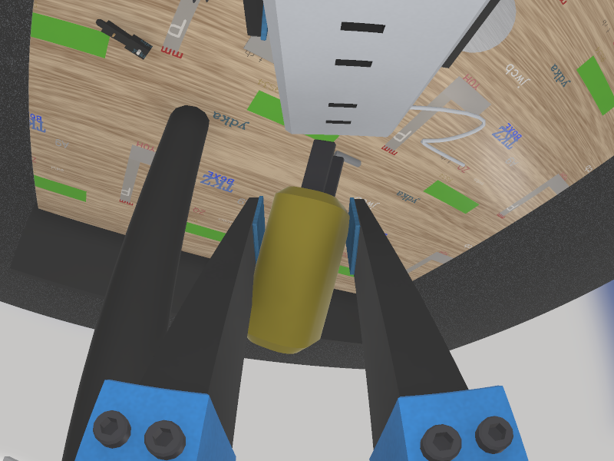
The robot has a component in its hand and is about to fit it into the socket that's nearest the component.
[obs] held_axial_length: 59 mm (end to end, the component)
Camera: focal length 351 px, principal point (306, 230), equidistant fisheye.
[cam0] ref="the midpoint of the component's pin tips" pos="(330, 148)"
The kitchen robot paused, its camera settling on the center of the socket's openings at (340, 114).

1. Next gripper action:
Tilt the component's tail end 14 deg to the right and 2 deg away from the viewer, pivoting on its tip. Turn it 17 deg clockwise, as seen from its tail end. Move the component 3 mm to the right and 10 mm toward the viewer. Then guide it straight in.
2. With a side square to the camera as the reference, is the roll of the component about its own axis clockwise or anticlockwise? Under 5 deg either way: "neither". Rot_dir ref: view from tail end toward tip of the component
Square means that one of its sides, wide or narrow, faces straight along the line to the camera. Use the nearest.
Anticlockwise
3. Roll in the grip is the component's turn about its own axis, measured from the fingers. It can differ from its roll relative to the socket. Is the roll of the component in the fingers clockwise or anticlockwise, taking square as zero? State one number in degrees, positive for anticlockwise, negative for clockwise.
17
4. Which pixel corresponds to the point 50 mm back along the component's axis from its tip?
(287, 313)
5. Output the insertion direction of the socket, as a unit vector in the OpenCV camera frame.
[0.02, -1.00, 0.05]
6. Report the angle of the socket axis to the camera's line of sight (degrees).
68 deg
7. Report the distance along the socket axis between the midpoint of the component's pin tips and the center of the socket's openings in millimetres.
7 mm
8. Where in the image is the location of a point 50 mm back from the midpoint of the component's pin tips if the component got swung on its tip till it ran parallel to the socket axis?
(328, 317)
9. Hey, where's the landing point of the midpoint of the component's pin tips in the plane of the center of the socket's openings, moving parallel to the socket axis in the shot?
(330, 126)
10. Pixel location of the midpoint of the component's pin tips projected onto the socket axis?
(340, 138)
